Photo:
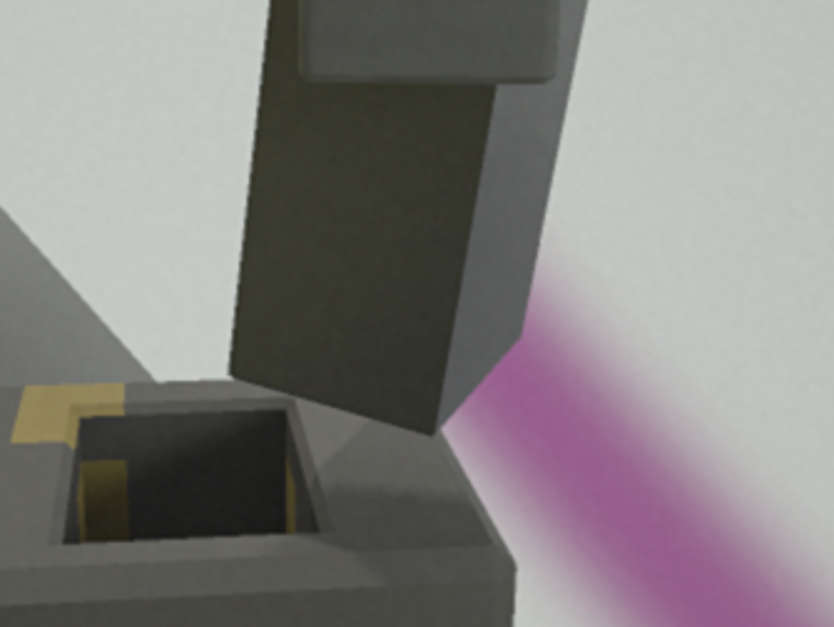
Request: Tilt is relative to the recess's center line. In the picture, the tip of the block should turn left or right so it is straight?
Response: right
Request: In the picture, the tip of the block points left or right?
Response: left
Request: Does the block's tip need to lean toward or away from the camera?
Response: It needs to lean toward the camera.
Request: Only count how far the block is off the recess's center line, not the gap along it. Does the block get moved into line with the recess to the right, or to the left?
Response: left
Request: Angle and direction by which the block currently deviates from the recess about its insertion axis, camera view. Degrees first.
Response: 30° clockwise
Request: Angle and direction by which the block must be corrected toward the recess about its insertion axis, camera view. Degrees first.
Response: 30° counterclockwise
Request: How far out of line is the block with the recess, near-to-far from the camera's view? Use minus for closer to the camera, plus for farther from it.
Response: -2 mm
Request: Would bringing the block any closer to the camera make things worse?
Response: Yes
